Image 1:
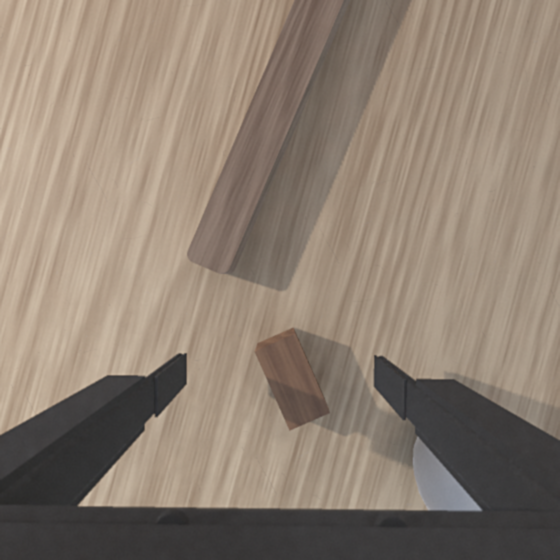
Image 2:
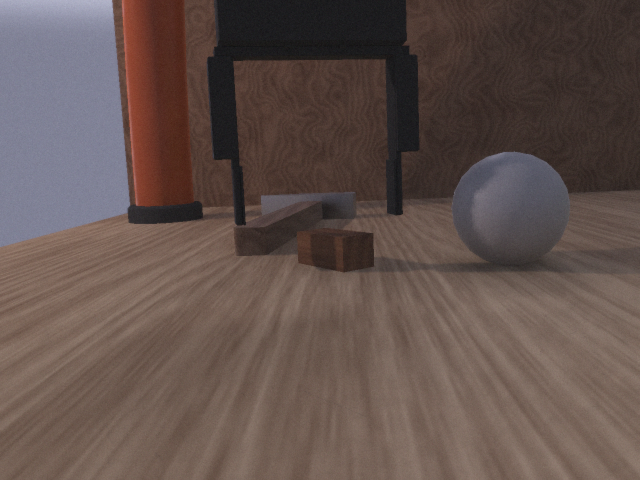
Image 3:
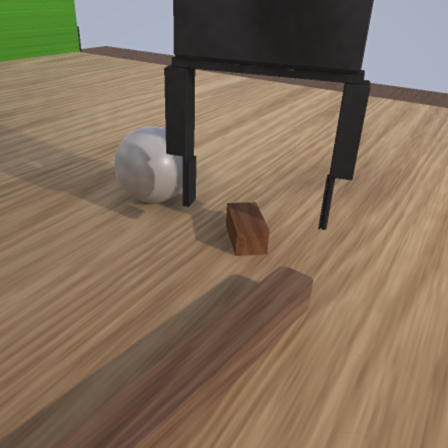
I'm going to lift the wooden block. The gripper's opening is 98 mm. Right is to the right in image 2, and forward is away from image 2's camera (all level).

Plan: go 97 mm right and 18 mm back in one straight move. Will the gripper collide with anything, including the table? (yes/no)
yes
